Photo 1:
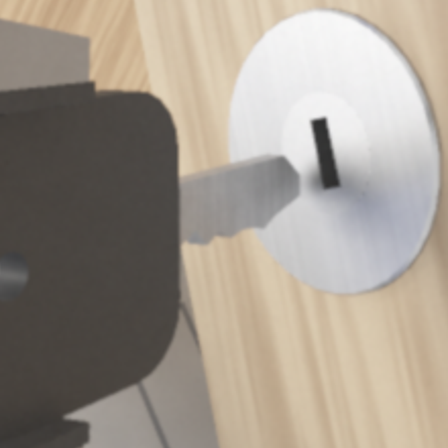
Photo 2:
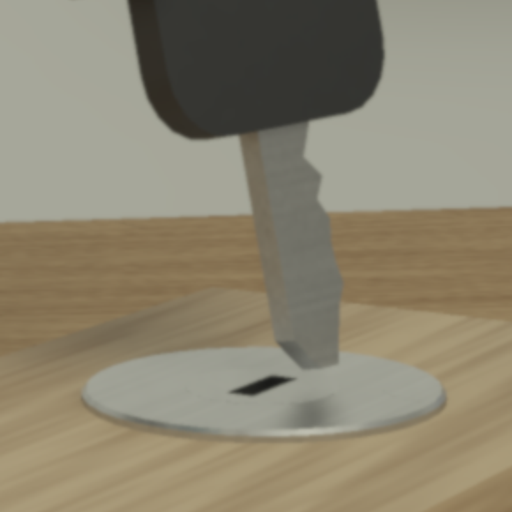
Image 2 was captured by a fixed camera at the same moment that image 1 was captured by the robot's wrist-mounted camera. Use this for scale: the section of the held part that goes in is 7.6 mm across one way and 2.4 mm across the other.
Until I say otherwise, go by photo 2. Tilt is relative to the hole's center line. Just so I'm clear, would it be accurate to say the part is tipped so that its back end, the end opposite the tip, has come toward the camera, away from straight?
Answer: No

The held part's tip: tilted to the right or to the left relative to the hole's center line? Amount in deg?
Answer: right, 10 degrees

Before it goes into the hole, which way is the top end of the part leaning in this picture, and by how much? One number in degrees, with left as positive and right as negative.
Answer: 10°

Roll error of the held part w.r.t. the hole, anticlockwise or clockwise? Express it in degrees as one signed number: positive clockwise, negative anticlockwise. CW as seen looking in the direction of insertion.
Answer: 14
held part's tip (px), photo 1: (291, 184)
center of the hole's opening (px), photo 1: (325, 153)
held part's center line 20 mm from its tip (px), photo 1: (175, 219)
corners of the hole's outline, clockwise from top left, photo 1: (309, 119), (327, 115), (341, 186), (323, 190)
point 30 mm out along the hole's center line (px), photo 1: (96, 205)
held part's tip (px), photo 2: (320, 366)
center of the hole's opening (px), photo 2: (262, 386)
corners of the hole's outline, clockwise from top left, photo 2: (225, 393), (271, 375), (298, 379), (253, 397)
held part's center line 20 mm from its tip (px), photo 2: (280, 143)
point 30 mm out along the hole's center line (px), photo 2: (259, 48)
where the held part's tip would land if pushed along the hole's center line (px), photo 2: (320, 386)
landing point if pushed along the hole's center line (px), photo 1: (302, 181)
